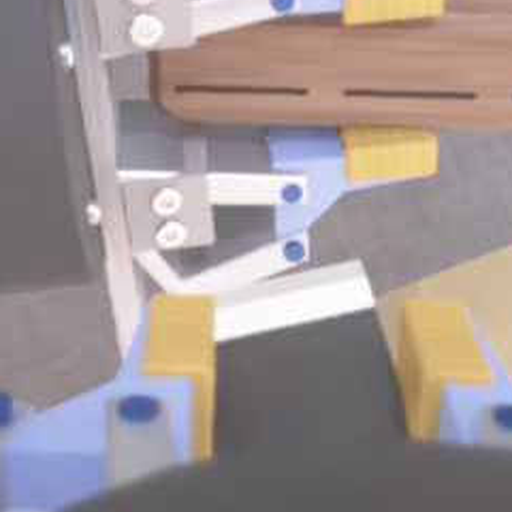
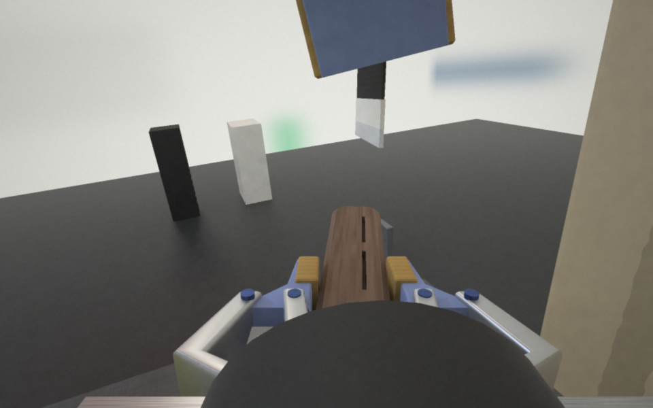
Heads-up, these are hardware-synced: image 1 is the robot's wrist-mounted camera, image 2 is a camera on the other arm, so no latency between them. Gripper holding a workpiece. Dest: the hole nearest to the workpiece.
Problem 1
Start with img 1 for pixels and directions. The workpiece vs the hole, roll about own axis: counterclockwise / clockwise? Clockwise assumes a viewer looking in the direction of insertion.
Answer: counterclockwise
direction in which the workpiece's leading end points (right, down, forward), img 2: [0.00, 0.95, 0.31]
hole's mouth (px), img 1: (240, 91)
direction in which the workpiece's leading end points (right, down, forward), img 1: [-0.11, -0.53, 0.84]
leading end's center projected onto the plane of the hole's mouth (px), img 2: (360, 317)
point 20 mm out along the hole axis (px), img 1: (239, 147)

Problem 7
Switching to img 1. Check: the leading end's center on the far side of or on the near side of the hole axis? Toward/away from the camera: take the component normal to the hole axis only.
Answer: near side

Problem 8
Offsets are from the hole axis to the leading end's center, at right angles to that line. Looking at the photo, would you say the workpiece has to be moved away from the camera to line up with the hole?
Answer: Yes
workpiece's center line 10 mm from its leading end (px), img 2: (368, 98)
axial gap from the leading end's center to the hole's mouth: 58 mm

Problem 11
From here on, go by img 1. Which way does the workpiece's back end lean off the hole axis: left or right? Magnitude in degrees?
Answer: 7° right

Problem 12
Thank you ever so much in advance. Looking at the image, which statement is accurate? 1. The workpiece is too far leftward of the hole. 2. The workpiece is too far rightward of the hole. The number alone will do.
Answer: 2
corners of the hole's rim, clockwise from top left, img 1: (173, 85), (306, 89), (306, 96), (173, 93)
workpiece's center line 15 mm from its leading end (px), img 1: (292, 352)
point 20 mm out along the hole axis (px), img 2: (367, 277)
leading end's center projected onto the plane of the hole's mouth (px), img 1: (269, 84)
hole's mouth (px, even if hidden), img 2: (365, 331)
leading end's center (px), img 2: (367, 140)

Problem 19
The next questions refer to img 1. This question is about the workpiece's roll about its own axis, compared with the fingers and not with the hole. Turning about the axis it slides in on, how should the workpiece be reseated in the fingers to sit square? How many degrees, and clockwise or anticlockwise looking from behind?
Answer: 13 degrees clockwise
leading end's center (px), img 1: (277, 280)
